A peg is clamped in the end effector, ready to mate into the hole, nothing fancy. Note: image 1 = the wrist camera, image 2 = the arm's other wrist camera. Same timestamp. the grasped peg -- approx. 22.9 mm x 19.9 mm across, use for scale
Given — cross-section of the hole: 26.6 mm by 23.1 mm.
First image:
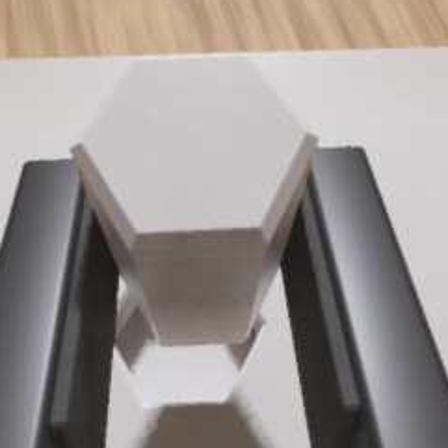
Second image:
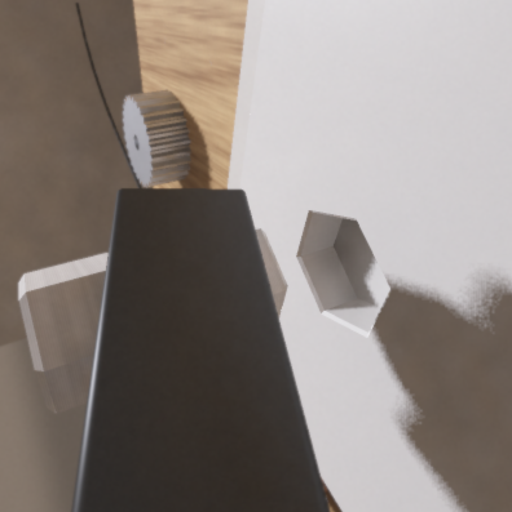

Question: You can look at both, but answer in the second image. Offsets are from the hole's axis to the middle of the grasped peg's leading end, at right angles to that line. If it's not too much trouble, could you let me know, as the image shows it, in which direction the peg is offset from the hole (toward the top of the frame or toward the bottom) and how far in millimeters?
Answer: Toward the top of the frame, 4.6 mm
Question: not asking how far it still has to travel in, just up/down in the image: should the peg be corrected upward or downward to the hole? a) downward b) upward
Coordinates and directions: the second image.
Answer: a
